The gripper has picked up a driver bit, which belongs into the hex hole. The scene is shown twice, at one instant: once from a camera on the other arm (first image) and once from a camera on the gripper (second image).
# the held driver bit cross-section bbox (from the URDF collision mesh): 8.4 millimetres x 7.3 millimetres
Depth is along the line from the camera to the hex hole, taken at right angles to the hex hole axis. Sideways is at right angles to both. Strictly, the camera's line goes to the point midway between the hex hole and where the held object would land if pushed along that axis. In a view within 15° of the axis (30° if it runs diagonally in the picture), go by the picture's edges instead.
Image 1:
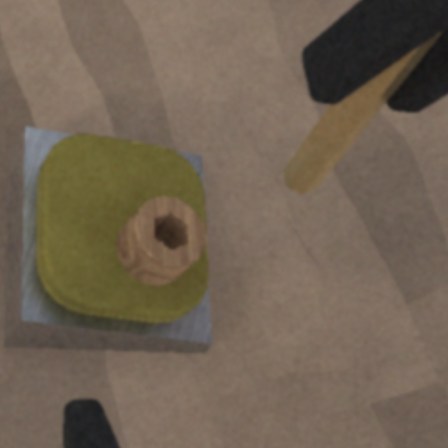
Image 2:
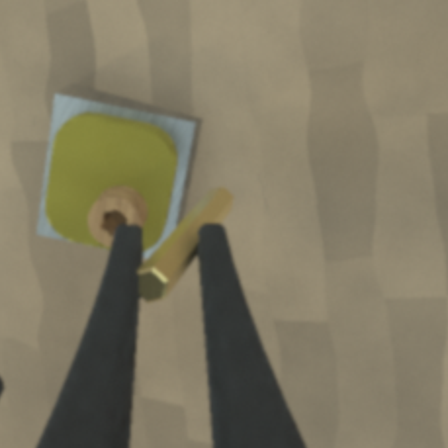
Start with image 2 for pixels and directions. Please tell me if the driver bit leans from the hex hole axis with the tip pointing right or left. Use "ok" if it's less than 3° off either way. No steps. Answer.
Right

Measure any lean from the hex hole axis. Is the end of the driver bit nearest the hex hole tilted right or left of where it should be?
right

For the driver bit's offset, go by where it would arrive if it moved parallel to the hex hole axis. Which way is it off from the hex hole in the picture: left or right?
Right

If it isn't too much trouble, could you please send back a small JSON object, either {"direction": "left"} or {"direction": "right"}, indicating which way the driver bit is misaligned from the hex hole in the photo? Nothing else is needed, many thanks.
{"direction": "right"}

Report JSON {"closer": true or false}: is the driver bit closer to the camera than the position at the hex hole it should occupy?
{"closer": true}
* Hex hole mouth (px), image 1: (171, 230)
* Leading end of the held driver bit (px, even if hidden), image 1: (299, 179)
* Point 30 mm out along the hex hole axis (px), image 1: (237, 165)
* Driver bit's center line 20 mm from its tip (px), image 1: (335, 132)
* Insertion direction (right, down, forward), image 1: [-0.25, 0.35, 0.90]
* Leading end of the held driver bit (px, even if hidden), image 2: (221, 199)
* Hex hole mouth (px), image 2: (114, 223)
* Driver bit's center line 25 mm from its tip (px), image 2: (198, 226)
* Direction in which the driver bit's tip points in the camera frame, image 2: [0.26, -0.22, 0.94]
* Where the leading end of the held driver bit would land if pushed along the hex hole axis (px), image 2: (221, 195)
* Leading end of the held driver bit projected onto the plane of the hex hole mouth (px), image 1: (292, 185)
